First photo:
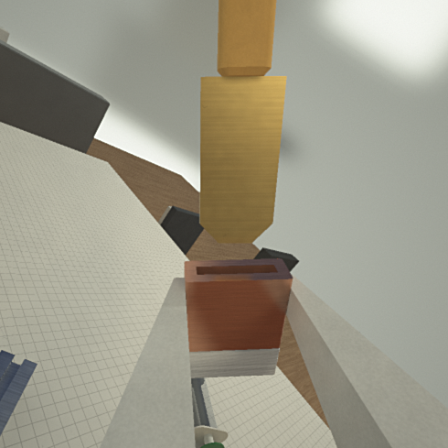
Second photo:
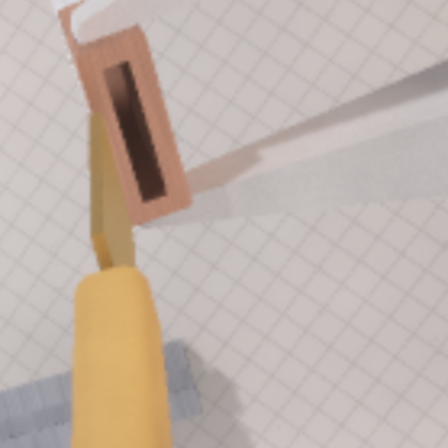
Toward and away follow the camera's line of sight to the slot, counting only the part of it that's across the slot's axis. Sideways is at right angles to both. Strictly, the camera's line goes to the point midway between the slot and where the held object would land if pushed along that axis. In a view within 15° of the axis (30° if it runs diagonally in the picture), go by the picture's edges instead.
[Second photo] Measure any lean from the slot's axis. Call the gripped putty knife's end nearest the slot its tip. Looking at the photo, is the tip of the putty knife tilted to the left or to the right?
To the right.
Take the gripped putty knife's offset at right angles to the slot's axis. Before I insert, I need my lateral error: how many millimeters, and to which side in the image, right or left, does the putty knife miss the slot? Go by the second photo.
6 mm, left
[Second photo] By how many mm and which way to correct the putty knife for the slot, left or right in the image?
6 mm right
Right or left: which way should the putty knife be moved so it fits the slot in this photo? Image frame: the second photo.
right
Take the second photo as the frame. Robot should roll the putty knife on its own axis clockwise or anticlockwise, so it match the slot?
anticlockwise
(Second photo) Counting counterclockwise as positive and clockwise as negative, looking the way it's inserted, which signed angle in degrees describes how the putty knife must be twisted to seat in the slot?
2°
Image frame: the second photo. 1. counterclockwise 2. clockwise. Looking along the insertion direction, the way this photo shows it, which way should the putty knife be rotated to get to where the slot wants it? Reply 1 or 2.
1
